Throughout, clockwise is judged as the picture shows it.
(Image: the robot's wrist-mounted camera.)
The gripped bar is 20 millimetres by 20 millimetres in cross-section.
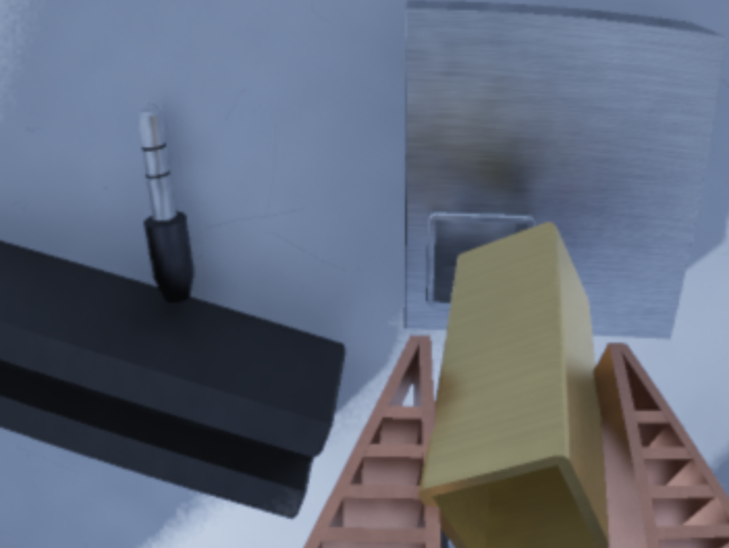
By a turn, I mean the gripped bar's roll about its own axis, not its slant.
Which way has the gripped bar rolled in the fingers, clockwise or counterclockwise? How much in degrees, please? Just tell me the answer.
counterclockwise, 32°
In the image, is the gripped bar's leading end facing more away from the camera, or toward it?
away
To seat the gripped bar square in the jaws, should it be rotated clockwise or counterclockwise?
clockwise
